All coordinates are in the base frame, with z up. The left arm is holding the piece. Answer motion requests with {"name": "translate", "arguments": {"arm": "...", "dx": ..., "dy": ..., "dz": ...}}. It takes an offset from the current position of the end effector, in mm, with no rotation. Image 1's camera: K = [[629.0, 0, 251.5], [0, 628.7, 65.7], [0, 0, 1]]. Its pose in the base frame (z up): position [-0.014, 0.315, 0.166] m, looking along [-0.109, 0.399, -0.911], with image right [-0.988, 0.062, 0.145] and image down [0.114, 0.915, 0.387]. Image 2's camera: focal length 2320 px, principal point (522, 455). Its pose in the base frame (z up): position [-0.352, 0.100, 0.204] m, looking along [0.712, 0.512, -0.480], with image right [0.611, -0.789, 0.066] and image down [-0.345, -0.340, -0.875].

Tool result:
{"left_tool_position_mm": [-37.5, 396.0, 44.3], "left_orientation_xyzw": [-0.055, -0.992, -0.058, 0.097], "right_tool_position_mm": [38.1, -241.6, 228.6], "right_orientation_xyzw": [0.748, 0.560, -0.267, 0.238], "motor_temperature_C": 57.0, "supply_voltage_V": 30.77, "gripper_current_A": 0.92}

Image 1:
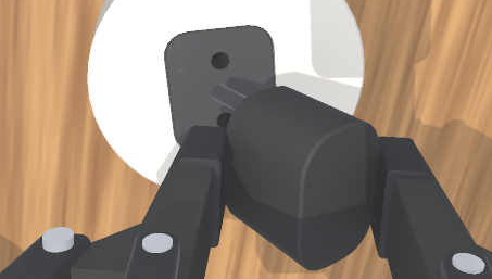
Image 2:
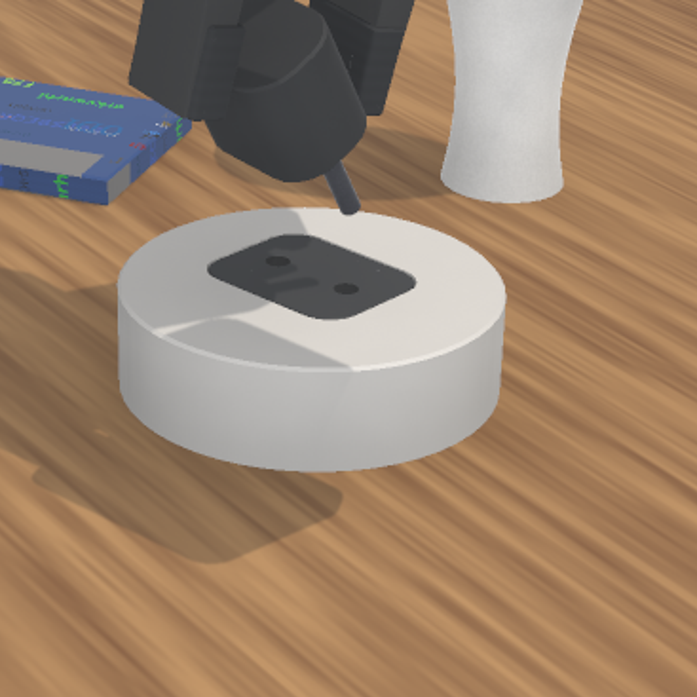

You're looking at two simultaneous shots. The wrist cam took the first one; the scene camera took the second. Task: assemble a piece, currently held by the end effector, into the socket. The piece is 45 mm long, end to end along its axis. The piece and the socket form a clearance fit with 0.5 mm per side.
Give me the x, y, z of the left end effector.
[-37.5, 396.0, 44.3]

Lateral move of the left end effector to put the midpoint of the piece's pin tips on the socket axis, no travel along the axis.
{"name": "translate", "arguments": {"arm": "left", "dx": -3.4, "dy": -1.4, "dz": 0.0}}

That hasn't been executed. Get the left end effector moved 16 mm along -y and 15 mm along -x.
{"name": "translate", "arguments": {"arm": "left", "dx": -15.0, "dy": -16.0, "dz": 0.0}}
